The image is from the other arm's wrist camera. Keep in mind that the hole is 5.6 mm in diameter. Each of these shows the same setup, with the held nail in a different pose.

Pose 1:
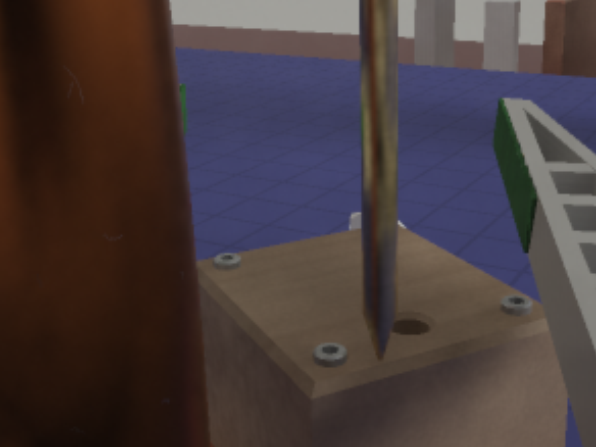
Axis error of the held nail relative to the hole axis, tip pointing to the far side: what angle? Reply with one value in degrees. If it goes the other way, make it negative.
0
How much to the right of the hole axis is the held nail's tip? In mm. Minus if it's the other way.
-3.8
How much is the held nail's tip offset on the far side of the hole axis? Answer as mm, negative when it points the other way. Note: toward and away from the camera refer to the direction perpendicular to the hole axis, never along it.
-10.7
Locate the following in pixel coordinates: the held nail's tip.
x=380, y=359
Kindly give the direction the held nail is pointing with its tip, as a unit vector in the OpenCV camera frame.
[0.02, 0.96, 0.29]

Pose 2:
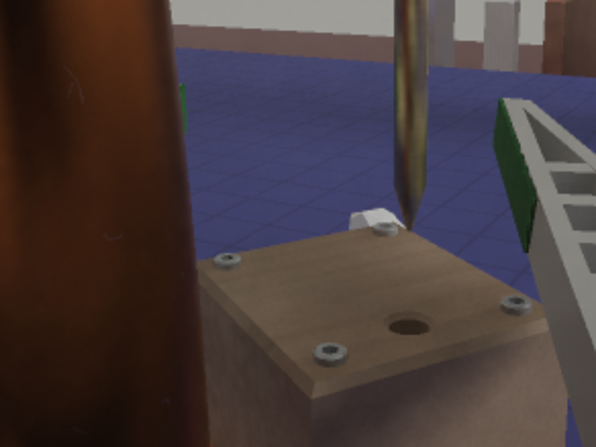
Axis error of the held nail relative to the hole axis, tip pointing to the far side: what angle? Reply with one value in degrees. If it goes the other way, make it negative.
0
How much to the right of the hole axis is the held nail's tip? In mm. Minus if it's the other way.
-0.1
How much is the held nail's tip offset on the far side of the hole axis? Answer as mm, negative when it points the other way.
0.4
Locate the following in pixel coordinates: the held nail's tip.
x=409, y=231
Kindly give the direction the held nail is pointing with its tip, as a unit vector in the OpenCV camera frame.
[0.02, 0.96, 0.28]

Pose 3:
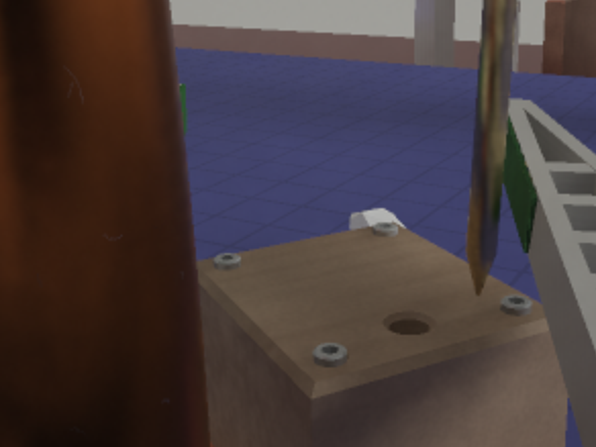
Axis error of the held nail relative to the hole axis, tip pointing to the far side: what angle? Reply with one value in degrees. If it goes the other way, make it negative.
1
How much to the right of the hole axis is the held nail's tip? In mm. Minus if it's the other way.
9.4
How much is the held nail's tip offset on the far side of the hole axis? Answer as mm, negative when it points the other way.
6.8
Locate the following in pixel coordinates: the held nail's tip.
x=478, y=294
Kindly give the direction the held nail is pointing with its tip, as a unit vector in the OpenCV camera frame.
[-0.02, 0.95, 0.31]

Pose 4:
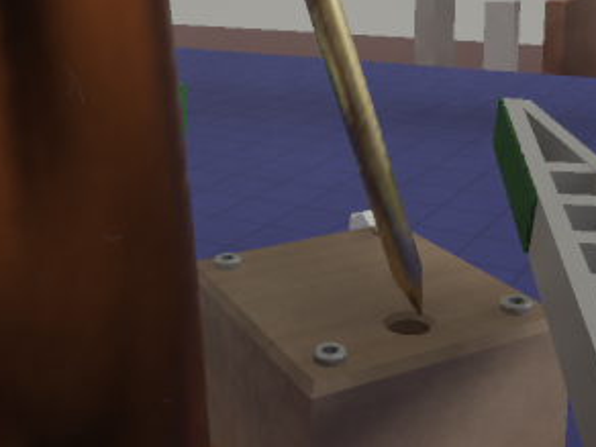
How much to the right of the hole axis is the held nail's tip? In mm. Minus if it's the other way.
1.5
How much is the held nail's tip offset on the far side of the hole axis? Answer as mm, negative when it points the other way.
2.4
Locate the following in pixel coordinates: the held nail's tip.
x=420, y=313
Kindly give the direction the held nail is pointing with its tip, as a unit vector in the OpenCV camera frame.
[0.30, 0.92, 0.27]

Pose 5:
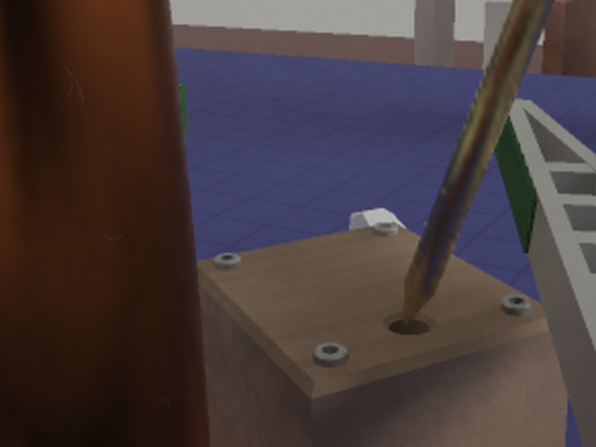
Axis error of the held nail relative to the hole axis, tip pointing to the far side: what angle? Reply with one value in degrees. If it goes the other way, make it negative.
13
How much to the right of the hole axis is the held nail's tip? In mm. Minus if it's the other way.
-0.5
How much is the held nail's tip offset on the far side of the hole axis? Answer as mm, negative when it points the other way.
-2.6
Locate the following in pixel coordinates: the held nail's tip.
x=405, y=323
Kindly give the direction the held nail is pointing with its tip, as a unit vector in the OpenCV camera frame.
[-0.25, 0.83, 0.49]

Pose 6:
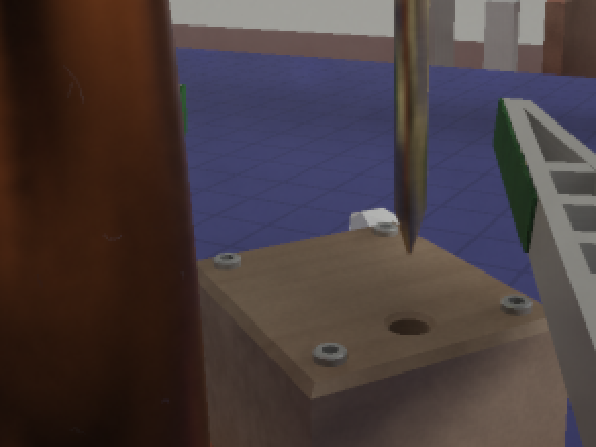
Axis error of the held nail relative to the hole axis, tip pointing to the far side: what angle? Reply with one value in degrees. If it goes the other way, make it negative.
0
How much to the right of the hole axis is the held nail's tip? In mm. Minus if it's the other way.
0.0
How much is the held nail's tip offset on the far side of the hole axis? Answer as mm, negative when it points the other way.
0.0
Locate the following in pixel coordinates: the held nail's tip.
x=409, y=253
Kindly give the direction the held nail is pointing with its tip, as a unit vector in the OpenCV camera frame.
[0.02, 0.96, 0.29]

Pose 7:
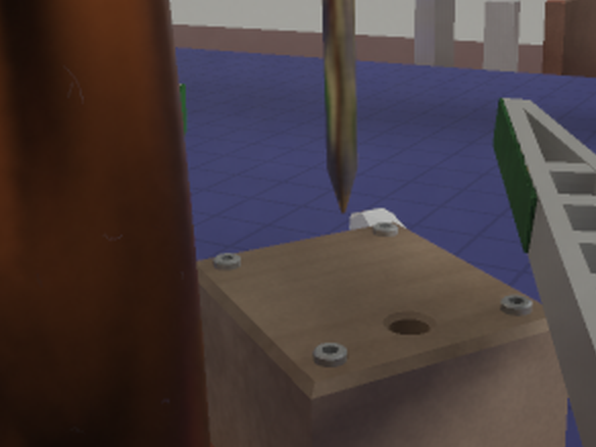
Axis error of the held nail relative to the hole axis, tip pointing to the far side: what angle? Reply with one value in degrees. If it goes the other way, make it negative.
0
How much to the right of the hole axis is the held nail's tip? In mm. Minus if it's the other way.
-9.1
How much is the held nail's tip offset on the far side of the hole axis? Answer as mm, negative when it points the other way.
7.1
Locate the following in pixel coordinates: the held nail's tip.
x=343, y=212
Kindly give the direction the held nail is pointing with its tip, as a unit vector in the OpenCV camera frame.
[0.03, 0.96, 0.28]

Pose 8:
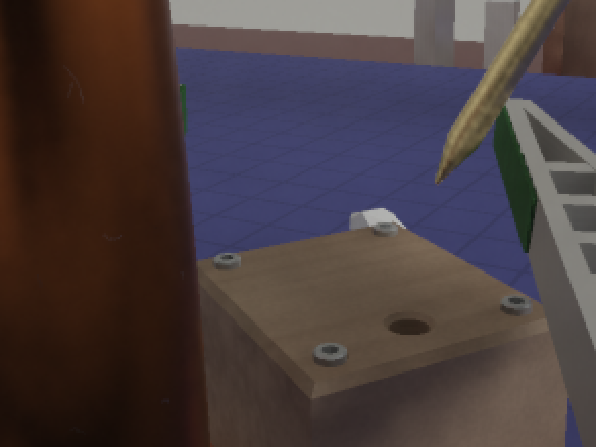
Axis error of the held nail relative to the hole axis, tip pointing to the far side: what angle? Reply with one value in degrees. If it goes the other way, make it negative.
-14
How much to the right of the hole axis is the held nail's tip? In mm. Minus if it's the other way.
3.4
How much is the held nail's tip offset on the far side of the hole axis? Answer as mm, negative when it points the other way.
2.1
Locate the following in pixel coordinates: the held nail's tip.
x=436, y=183
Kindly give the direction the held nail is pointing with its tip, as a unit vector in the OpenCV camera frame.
[-0.52, 0.85, 0.09]
